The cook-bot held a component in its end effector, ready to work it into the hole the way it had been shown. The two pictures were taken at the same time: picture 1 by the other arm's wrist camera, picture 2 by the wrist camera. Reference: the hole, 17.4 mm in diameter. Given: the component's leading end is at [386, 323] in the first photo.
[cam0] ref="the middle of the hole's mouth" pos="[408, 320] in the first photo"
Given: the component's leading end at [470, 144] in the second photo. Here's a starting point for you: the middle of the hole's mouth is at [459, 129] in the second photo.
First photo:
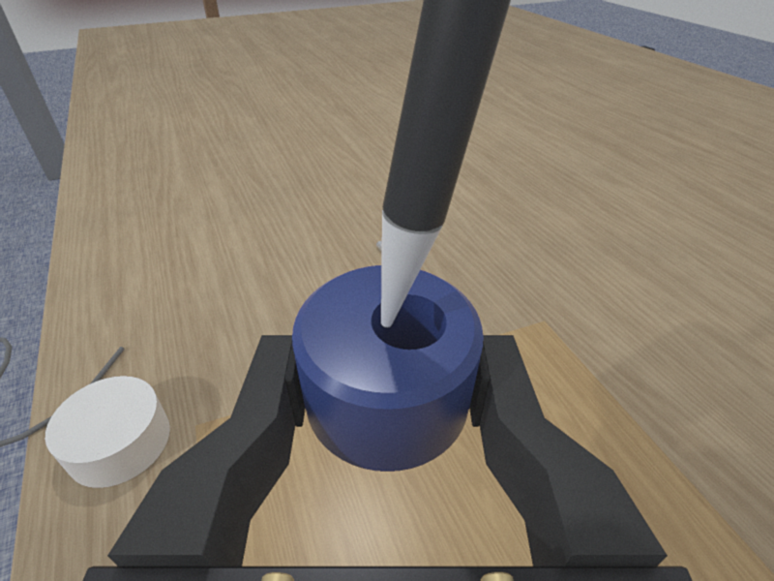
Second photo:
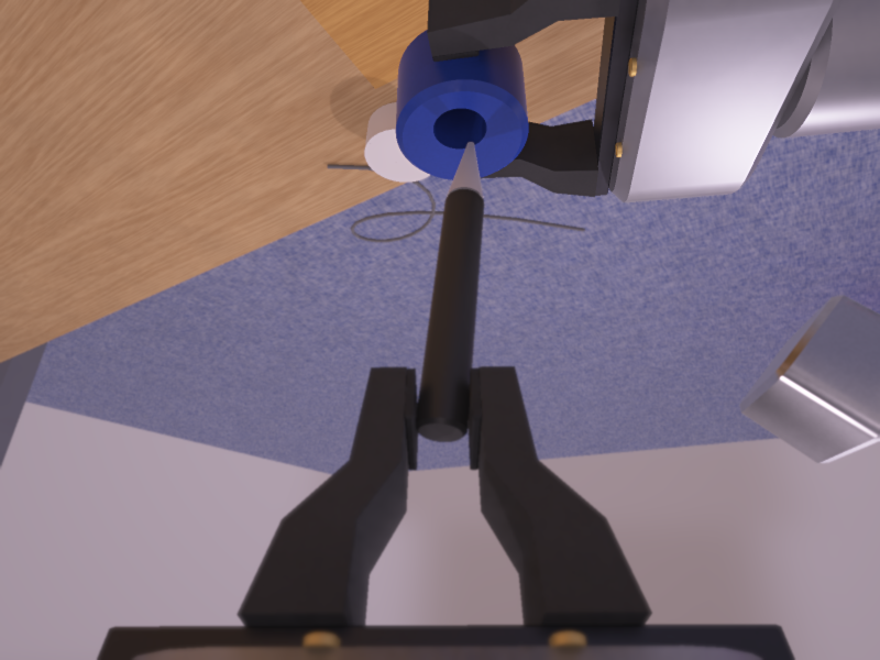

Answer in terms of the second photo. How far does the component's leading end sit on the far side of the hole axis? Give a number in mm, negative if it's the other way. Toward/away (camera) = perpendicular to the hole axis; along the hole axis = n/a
5
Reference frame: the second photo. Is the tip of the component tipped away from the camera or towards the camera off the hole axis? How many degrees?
10 degrees away
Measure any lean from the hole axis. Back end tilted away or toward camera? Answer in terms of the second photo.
toward
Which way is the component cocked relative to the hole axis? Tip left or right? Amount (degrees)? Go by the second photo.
5 degrees right
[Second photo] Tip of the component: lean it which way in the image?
Left
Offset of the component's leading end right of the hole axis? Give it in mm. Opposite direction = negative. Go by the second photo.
3
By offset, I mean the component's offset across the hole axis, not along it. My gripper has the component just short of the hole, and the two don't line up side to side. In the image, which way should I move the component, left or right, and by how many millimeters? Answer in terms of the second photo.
Left, 3 mm
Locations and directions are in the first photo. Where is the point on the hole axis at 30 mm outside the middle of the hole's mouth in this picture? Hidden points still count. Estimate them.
[414, 210]
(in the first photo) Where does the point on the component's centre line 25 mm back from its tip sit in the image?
[409, 228]
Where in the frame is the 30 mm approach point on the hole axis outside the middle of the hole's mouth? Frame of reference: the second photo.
[461, 203]
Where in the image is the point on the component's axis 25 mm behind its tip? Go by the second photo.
[465, 196]
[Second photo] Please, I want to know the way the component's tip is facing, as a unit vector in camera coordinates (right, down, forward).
[0.10, -0.82, 0.57]
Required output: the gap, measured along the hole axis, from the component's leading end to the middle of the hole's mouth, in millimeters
2
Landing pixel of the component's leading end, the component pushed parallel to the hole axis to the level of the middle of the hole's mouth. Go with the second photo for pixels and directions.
[470, 139]
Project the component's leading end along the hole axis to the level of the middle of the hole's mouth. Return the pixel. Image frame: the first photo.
[386, 329]
